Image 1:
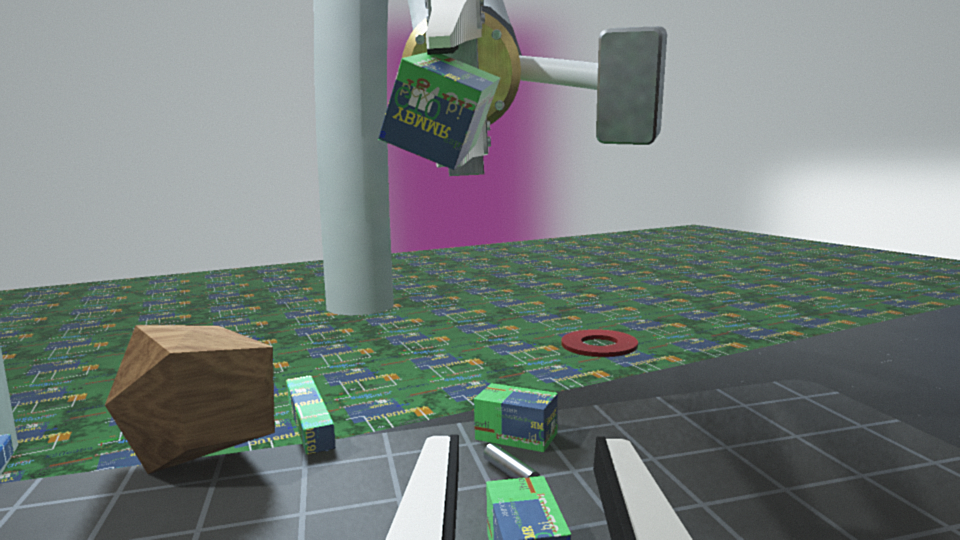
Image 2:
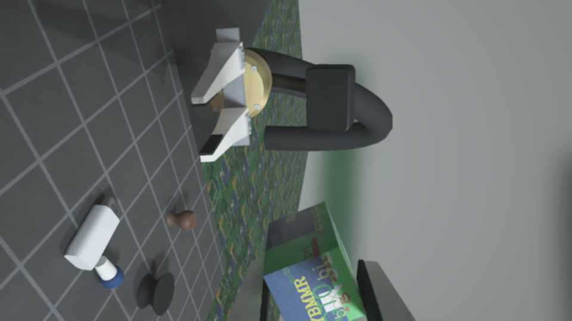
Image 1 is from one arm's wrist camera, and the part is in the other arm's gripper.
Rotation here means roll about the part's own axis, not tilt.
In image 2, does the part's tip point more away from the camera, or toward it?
Away
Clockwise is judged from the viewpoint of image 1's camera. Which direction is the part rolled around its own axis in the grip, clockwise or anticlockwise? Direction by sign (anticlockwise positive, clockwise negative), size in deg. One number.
-24
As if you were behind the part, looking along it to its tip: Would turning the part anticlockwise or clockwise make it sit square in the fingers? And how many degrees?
Clockwise, 24°
